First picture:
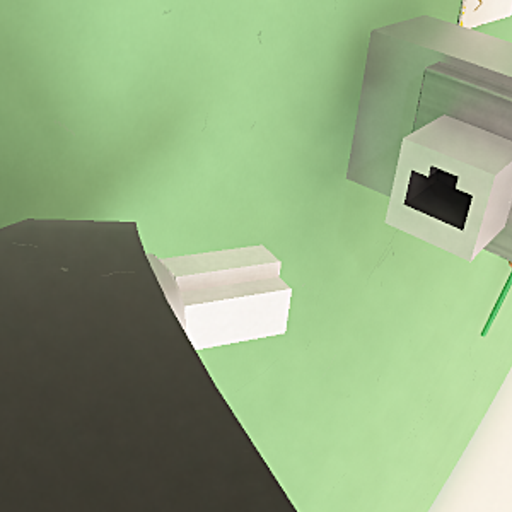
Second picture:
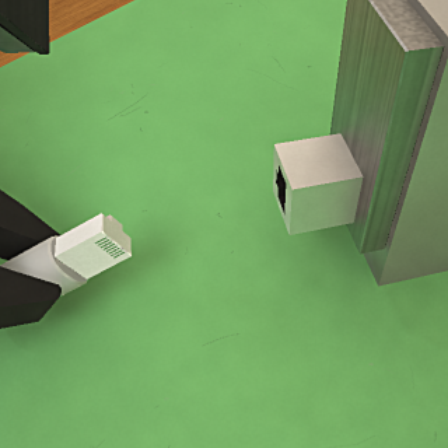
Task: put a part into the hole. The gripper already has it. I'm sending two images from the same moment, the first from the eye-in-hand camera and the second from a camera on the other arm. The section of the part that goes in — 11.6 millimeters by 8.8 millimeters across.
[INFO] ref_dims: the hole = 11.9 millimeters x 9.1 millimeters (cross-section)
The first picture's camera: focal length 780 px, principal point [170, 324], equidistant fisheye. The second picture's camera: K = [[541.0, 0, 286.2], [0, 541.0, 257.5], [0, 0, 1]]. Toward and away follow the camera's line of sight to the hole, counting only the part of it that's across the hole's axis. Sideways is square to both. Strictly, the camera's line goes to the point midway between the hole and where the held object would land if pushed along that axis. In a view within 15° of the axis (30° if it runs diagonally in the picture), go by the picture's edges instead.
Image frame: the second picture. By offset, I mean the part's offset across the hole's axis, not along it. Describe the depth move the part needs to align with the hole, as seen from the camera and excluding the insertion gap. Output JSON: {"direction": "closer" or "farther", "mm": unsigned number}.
{"direction": "closer", "mm": 3.8}
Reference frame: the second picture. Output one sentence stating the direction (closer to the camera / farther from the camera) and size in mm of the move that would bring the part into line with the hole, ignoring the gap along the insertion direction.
Move it 3.8 mm closer to the camera.
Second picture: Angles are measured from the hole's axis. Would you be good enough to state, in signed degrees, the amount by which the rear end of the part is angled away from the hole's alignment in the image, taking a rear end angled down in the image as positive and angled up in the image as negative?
+16.4°
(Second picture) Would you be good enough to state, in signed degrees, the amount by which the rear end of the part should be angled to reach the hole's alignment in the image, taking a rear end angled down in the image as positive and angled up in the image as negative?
-16.4°
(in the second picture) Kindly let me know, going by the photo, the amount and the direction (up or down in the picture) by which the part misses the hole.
Down, 3.6 mm
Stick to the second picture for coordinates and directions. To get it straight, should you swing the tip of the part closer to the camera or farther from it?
farther
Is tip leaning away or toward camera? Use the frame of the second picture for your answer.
toward
